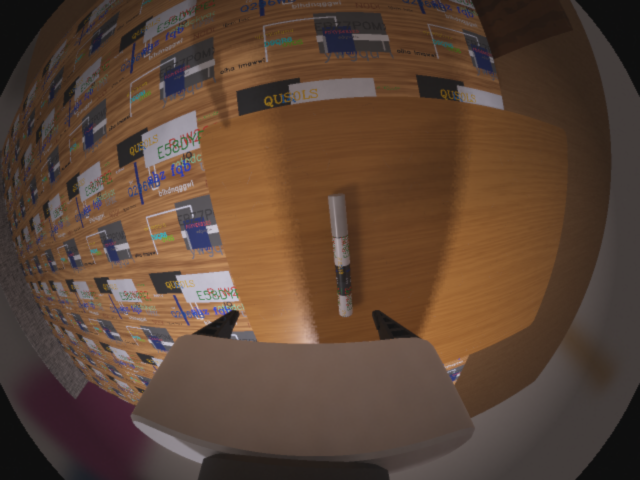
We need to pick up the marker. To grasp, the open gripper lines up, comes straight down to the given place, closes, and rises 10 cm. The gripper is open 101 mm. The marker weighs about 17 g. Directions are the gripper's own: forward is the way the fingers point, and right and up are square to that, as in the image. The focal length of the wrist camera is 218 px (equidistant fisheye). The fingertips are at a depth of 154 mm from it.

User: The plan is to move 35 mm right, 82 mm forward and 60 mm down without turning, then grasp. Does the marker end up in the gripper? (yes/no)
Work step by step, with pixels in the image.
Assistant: Open fingertips: [297, 310] and [379, 307]
Their height above the table: 6 mm
Way in: clear.
The fingers overlap it by 10 mm from their tips.
Width at the pads: 15 mm
Once gripped, the pads press on it head-on.
Weight: about 17 g
Center of mass: [342, 261], 66 mm horizontally from the middle of where it's gripped
The pads can hold that.
Answer: yes

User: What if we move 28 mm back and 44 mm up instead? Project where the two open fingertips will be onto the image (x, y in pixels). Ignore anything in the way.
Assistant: [211, 281] and [391, 281]

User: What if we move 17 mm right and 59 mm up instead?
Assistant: [249, 240] and [405, 238]

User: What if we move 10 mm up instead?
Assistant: [236, 301] and [373, 302]

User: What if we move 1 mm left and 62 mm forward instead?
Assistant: [256, 274] and [357, 273]
